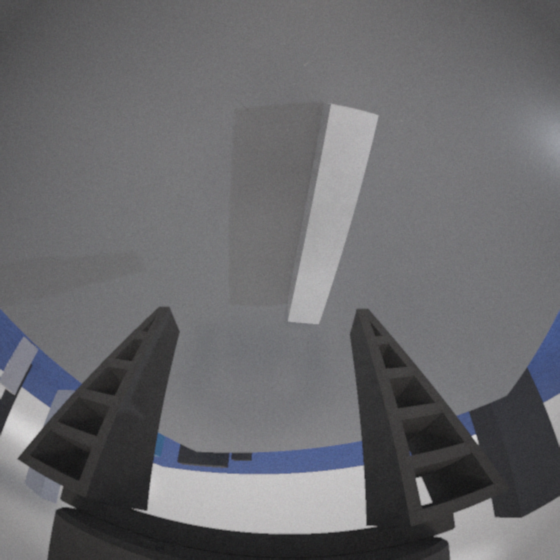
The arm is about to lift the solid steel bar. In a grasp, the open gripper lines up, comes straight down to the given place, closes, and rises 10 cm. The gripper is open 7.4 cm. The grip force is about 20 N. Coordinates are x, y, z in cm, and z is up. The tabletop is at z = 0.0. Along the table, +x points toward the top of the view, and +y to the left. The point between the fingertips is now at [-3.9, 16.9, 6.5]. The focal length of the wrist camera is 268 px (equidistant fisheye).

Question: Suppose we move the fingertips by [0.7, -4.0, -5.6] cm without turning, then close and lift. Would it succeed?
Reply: Yes.
